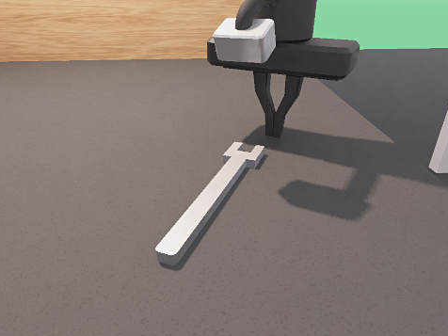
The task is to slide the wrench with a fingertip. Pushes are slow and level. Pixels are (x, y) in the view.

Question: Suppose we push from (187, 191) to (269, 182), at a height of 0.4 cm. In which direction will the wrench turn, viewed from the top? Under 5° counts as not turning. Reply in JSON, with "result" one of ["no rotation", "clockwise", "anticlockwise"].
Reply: {"result": "anticlockwise"}
